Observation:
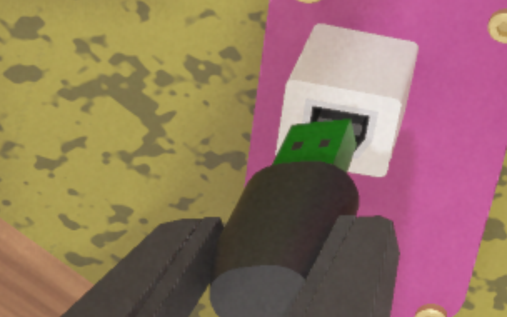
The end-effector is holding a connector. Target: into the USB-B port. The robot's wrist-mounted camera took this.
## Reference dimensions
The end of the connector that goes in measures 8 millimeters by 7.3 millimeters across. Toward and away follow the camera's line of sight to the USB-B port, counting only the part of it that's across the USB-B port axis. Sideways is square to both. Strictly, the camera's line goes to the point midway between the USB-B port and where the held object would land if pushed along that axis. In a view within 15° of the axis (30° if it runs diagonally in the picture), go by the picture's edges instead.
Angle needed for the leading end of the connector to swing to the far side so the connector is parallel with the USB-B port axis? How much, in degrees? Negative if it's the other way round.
-5

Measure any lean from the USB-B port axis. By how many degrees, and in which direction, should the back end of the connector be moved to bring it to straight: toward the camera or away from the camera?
5°, away from the camera

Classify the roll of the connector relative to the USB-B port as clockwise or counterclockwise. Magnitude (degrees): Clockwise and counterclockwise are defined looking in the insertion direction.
counterclockwise, 19°

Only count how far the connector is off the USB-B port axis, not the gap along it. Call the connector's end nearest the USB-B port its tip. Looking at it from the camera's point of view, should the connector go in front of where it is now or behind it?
behind

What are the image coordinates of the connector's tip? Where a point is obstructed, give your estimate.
[326, 142]

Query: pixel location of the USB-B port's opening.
[338, 130]

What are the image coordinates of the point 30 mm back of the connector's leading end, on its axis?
[262, 295]

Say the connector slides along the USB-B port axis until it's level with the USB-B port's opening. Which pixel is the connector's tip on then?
[344, 96]
